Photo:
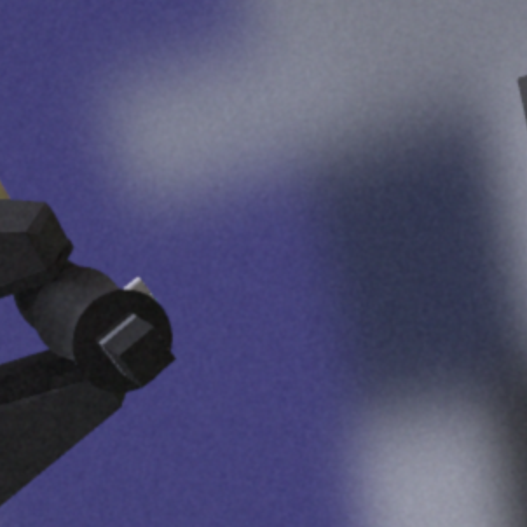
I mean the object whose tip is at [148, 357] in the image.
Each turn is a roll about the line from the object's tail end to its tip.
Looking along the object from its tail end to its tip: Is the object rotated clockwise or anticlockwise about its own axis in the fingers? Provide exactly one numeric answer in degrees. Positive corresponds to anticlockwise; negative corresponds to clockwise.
-8

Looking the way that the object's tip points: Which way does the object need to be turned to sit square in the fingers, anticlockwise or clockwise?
anticlockwise

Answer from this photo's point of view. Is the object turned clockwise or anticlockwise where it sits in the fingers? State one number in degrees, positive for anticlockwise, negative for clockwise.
+8
